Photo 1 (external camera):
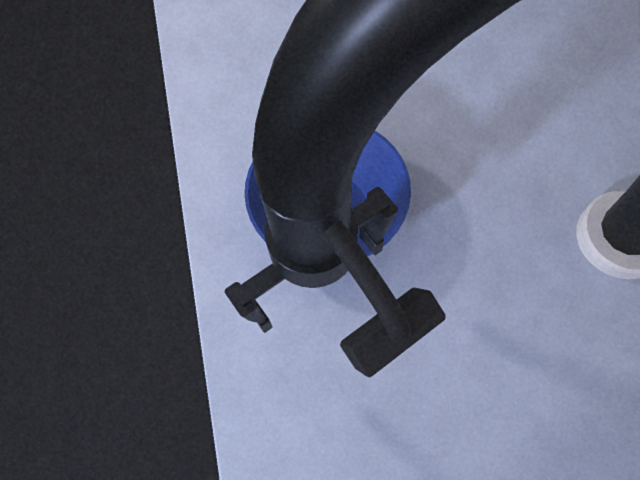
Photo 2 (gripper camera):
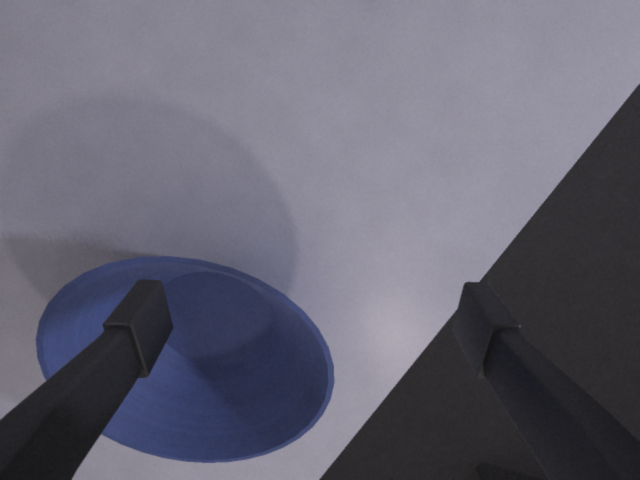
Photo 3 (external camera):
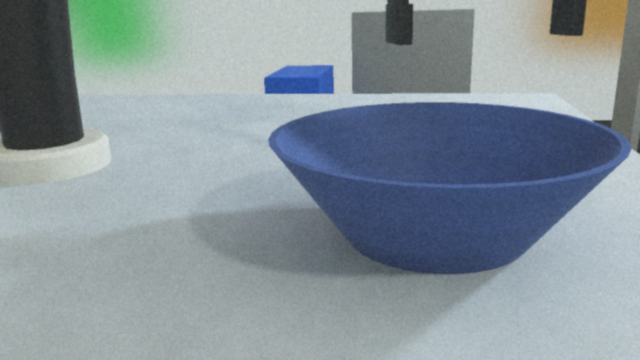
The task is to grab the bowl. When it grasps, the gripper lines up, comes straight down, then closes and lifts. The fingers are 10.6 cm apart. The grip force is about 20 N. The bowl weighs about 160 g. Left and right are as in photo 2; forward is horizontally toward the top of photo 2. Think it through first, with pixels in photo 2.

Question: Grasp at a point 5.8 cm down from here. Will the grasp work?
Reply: Open fingertips: (211, 233) and (416, 234)
Their height above the table: 3.0 cm
Way in: a finger hits the bowl at (197, 259).
Answer: No.
